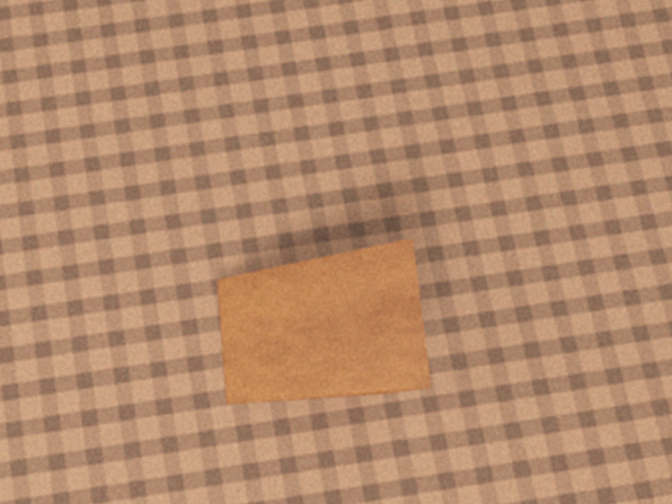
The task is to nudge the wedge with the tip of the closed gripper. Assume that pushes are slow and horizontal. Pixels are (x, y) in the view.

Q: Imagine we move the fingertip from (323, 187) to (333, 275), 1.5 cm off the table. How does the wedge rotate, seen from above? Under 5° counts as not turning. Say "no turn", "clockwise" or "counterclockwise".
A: no turn
